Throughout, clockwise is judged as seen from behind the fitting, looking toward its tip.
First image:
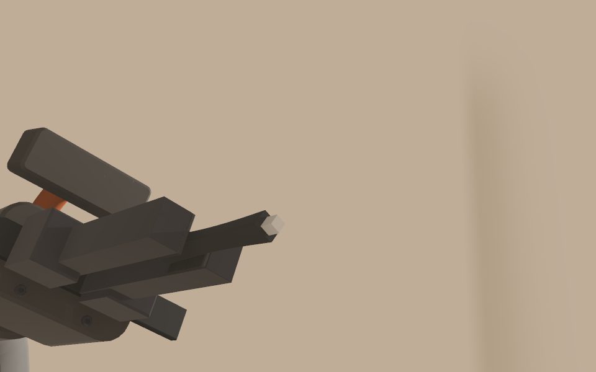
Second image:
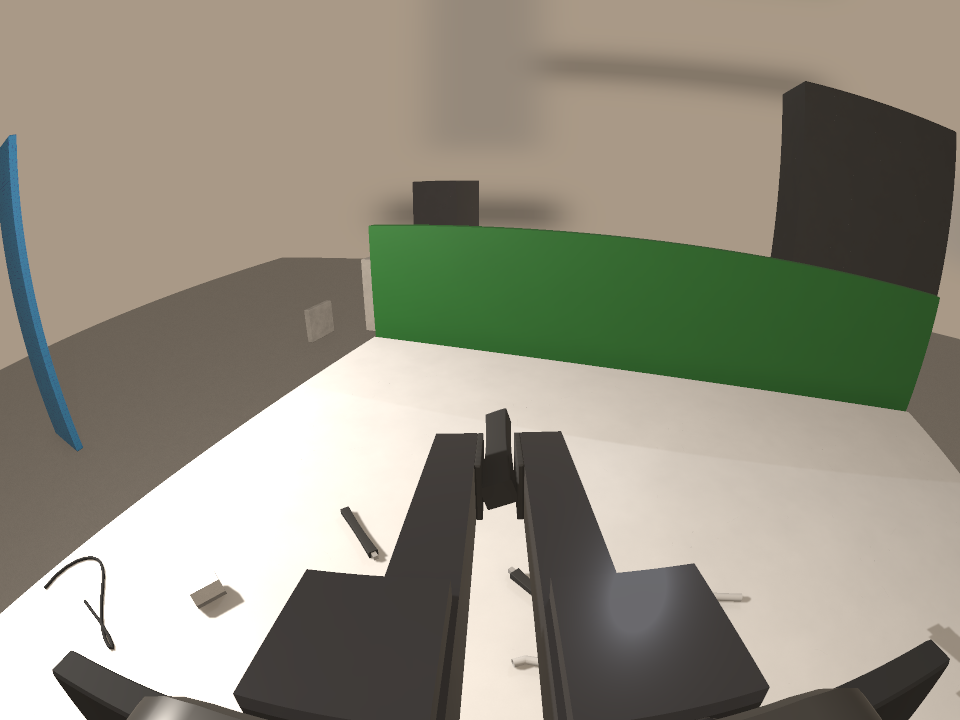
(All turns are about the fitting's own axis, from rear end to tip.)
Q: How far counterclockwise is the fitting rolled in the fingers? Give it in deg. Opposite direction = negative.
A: 18
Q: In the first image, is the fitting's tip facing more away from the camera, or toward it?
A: Toward
